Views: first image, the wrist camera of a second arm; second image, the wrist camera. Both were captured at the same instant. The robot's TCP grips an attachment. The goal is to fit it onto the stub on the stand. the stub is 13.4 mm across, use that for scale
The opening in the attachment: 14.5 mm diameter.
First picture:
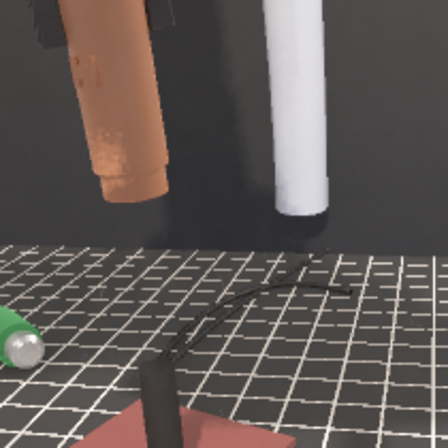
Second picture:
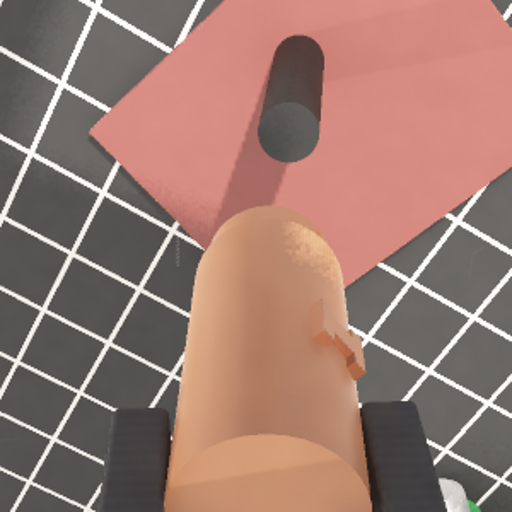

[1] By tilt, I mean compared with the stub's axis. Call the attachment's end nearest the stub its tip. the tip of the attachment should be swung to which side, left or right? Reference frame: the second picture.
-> right
